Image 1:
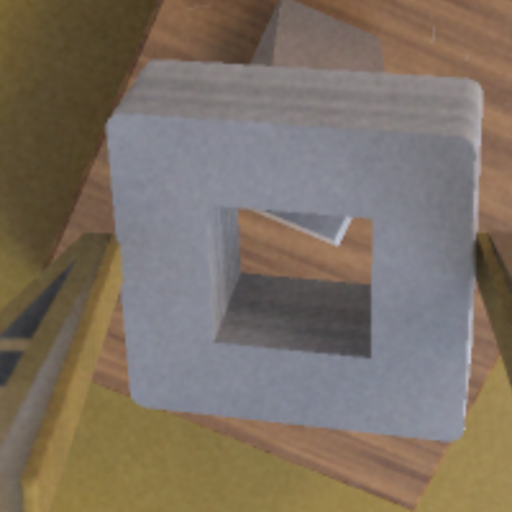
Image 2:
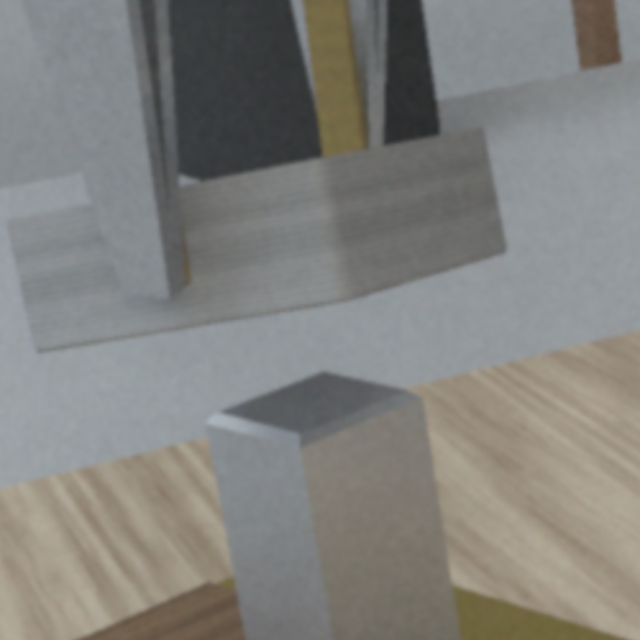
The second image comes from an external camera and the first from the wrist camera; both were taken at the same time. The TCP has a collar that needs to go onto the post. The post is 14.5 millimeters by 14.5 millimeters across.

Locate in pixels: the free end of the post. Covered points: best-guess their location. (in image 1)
[304, 168]

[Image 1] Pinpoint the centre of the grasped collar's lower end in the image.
[311, 215]

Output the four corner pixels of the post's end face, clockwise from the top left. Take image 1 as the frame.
[274, 93], [384, 140], [334, 240], [226, 195]

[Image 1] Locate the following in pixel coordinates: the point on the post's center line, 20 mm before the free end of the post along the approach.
[301, 248]

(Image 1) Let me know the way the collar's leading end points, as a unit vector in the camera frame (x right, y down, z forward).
[0.19, -0.41, 0.89]

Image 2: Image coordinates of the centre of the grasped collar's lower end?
[279, 301]

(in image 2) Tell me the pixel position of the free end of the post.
[312, 401]

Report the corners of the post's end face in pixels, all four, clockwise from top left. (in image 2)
[216, 412], [323, 371], [408, 390], [299, 433]

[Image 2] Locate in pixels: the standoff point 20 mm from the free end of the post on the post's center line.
[275, 190]

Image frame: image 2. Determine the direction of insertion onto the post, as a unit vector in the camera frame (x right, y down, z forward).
[0.13, 0.93, 0.33]

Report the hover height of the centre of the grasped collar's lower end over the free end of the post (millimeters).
9.9

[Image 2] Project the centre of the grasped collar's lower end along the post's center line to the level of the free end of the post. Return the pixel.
[297, 404]

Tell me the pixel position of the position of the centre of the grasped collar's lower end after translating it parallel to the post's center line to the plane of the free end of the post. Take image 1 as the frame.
[312, 178]

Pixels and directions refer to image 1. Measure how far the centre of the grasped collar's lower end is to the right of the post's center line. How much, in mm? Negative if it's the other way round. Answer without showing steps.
+0.9

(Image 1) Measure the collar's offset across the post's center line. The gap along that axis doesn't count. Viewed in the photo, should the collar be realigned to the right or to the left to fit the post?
Left

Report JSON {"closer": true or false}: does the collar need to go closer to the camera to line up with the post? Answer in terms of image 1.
{"closer": true}

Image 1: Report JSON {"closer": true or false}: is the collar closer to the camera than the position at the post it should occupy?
{"closer": false}

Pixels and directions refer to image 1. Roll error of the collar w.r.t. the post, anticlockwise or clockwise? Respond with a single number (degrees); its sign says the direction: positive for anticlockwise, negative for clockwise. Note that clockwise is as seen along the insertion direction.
+24

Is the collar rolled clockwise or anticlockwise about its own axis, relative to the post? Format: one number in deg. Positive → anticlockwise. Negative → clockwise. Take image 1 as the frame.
+24

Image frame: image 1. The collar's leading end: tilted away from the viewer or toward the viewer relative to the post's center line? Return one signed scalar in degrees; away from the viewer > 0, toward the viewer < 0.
-8

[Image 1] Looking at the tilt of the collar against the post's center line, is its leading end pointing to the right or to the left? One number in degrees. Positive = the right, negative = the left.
+9

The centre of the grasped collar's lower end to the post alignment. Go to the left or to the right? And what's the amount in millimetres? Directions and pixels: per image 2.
1.4 mm right
